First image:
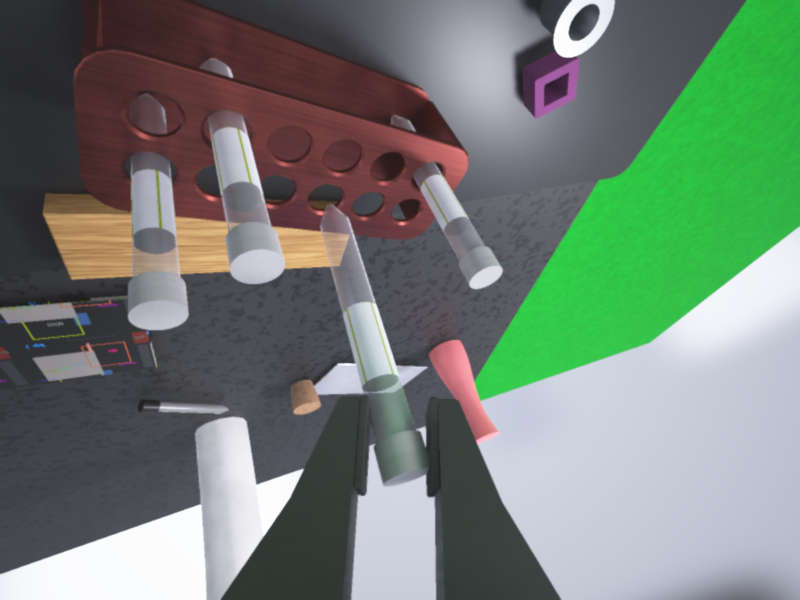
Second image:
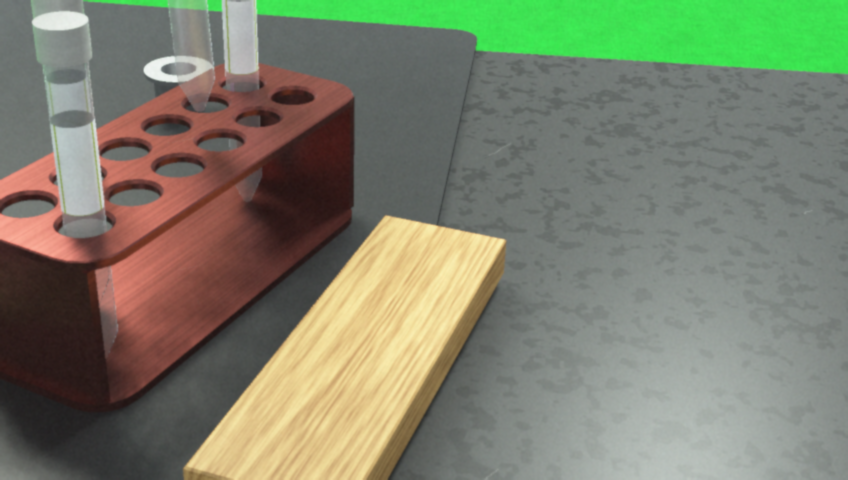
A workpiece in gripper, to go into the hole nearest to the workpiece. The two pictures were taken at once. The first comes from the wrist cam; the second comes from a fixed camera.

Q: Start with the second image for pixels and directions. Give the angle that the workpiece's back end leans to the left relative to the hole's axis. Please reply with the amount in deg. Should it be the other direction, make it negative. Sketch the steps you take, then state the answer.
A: Tip at (199, 109)
30 mm back along its center line: (189, 16)
If it were straight, that would be at (193, 13)
The difference has a component of 4.8 px to the left
At about 3.53 px/mm, that's 4.8 / 3.53 = 1.4 mm
Its back end leans asin(1.4 / 30) = 3° that way, so its tip points to the right
Final answer: 3
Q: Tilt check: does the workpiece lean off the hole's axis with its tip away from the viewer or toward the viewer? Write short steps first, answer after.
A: Tip at (199, 109)
30 mm back along its center line: (189, 16)
If it were straight, that would be at (193, 13)
The difference has a component of 1.7 px toward the viewer
At about 1.18 px/mm, that's 1.7 / 1.18 = 1.4 mm
Its back end leans asin(1.4 / 30) = 3° that way, so its tip points away from the viewer
Final answer: away
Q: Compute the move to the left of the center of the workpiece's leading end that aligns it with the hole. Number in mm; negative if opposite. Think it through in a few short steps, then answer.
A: Tip at (199, 109), hole at (220, 139)
Gap along the axis ≈ 9.9 mm
Pushed straight in, it lands at (201, 139)
Its miss has a component of 18.5 px to the left
Scale that way ≈ 3.33 px/mm
Offset = 18.5 / 3.33 = 5.6 mm
Final answer: -5.6
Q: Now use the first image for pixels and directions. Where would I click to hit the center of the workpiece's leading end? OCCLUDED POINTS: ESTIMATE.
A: (329, 206)
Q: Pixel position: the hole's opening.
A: (326, 199)
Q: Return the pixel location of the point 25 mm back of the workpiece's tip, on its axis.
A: (343, 254)
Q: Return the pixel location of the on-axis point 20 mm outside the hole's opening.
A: (339, 235)
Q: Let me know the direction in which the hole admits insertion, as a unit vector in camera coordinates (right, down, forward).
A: [-0.34, -0.80, 0.49]
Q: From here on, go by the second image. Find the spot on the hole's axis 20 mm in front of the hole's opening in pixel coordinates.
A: (216, 78)
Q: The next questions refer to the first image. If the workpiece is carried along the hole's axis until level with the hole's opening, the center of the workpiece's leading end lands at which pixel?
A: (323, 189)
